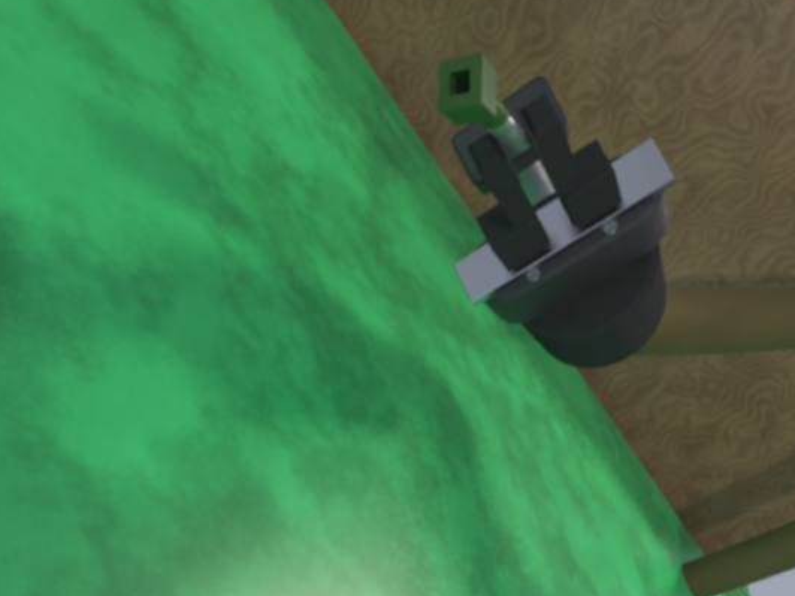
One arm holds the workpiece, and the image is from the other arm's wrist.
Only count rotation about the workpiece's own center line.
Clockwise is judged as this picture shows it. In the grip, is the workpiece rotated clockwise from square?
yes

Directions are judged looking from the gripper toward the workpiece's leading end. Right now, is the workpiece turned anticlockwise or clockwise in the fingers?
anticlockwise
